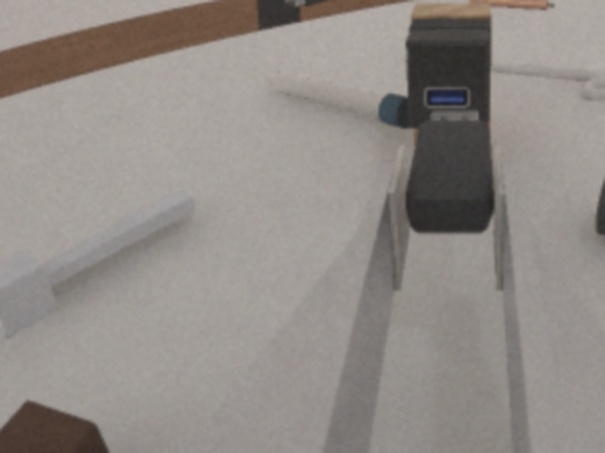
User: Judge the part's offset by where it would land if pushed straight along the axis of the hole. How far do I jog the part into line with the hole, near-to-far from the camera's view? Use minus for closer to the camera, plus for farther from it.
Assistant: +3 mm

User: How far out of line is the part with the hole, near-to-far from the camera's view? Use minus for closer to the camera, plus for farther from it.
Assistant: -3 mm

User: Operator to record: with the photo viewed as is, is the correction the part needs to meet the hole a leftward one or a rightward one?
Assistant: Leftward
